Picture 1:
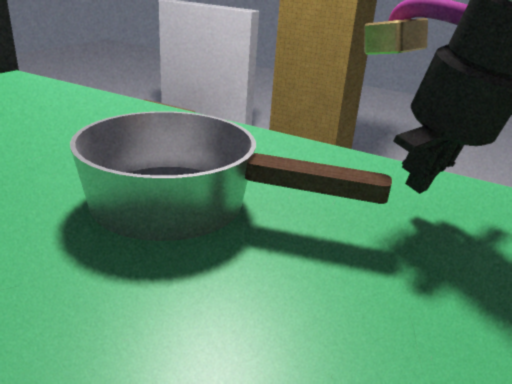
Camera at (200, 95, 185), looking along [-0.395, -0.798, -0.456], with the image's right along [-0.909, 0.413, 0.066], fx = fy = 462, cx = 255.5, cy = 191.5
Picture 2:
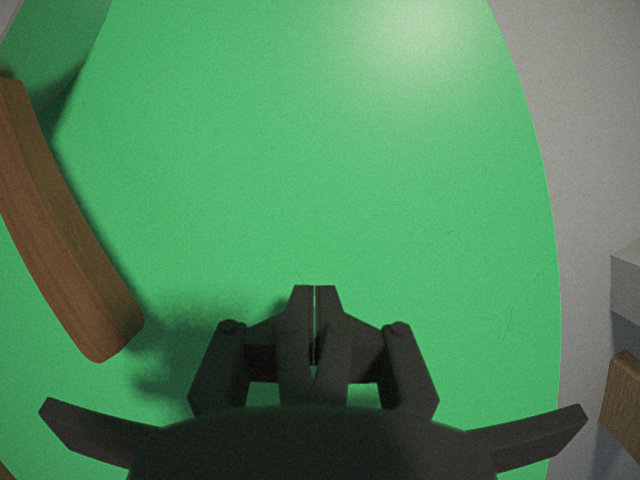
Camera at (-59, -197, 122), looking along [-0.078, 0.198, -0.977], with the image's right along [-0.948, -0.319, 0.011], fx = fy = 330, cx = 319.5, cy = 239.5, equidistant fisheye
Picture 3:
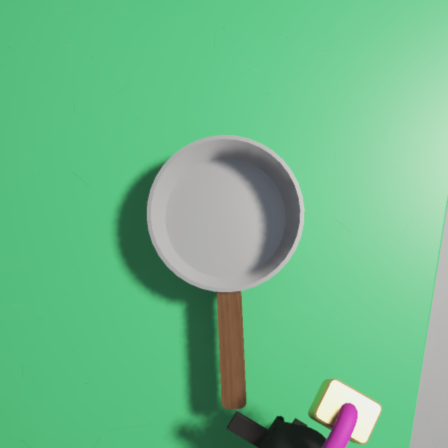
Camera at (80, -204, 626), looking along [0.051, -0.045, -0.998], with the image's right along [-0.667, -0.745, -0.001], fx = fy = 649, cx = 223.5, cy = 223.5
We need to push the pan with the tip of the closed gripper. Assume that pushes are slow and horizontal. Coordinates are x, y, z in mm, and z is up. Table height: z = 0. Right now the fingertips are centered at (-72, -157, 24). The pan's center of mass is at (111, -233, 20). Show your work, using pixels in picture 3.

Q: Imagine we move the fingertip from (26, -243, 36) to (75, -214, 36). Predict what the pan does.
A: Center of mass: (225, 223)
Path: (296, 283) to (236, 264)
Looking along the push, its line passes 34 mm left of the center of mass.
Pushing on the left turns it clockwise.
Answer: It slides, and turns clockwise by about 20° (seen from above).
